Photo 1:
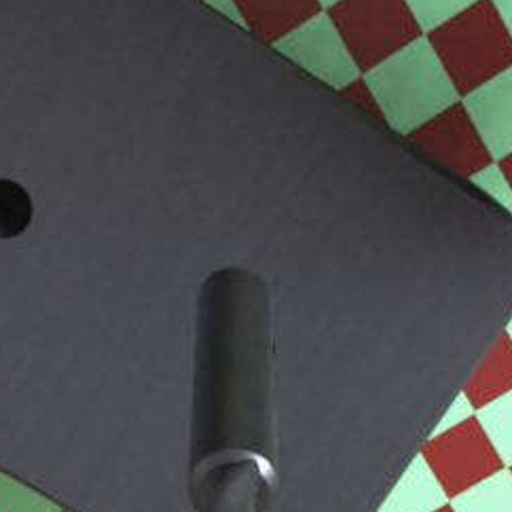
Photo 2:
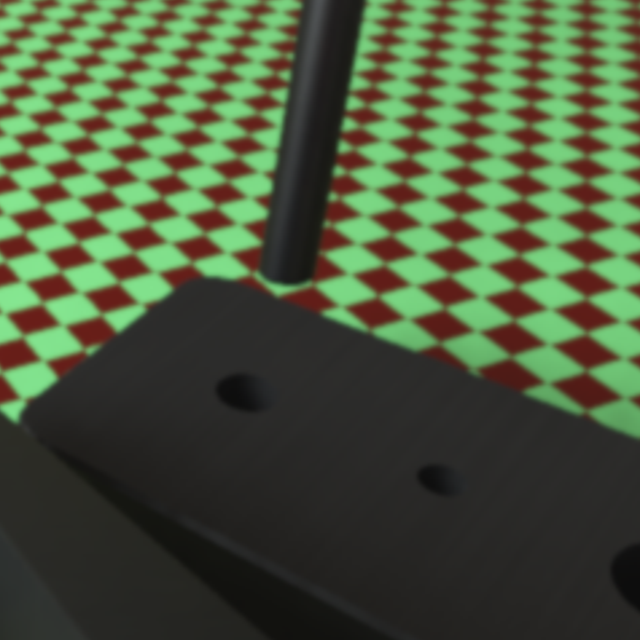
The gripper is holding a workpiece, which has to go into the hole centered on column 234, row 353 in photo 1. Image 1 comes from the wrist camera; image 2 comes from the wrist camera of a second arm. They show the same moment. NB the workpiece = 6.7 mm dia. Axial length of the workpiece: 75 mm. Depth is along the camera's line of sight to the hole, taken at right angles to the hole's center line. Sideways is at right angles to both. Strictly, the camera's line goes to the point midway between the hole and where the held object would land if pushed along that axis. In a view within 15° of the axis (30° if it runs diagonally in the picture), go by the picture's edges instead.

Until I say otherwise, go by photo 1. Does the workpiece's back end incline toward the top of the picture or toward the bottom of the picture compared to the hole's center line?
Down

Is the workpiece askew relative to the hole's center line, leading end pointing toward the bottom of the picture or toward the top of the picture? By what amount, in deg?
14° up

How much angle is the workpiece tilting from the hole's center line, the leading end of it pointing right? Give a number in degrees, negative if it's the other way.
0

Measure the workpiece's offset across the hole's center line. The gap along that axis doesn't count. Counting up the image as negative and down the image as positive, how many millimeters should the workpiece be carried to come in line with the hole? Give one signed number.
+10.8 mm

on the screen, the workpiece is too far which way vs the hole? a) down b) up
b

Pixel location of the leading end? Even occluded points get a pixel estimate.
(234, 299)

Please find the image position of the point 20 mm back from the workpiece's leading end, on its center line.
(233, 404)

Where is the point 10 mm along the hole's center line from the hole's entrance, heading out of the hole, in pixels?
(234, 374)

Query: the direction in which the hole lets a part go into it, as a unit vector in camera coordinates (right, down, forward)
[0.00, -0.36, 0.93]

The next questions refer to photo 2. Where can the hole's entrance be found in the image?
(247, 392)

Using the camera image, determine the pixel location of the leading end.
(285, 279)

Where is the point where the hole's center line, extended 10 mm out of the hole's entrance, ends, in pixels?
(258, 336)

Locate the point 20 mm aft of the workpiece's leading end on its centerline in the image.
(314, 113)

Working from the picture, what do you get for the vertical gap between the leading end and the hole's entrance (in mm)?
26.6

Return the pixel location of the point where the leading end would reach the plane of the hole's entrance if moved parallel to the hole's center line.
(249, 441)

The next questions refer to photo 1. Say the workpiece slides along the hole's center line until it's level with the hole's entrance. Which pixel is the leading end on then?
(234, 252)

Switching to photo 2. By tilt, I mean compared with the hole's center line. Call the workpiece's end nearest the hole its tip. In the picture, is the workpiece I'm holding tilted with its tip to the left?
No

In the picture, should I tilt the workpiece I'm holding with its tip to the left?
Yes
